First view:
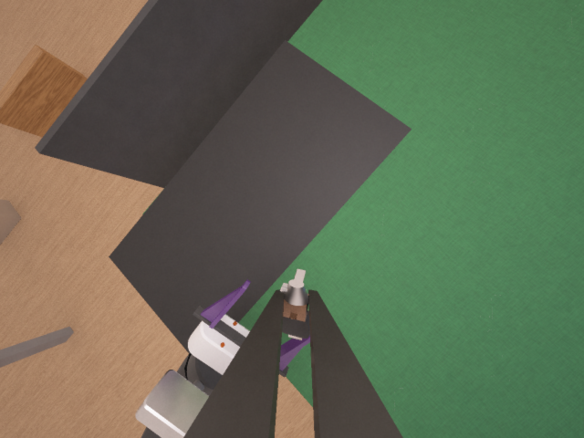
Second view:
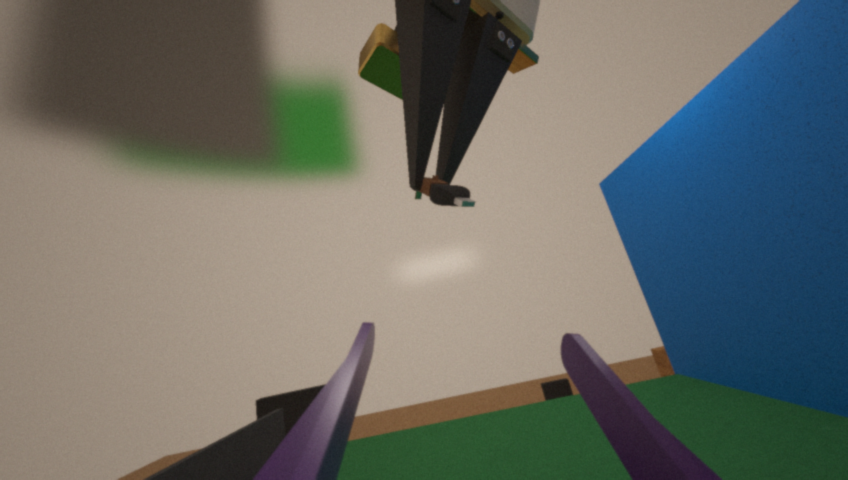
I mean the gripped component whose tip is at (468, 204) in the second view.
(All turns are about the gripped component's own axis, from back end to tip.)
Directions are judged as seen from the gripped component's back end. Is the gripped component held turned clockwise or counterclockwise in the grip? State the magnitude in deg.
Clockwise, 13°
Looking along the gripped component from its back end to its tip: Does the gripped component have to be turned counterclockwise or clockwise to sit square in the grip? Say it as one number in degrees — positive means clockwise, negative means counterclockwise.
-13
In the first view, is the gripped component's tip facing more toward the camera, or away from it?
Away
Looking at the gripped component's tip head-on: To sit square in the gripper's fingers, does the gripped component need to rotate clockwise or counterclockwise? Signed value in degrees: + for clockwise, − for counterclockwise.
13
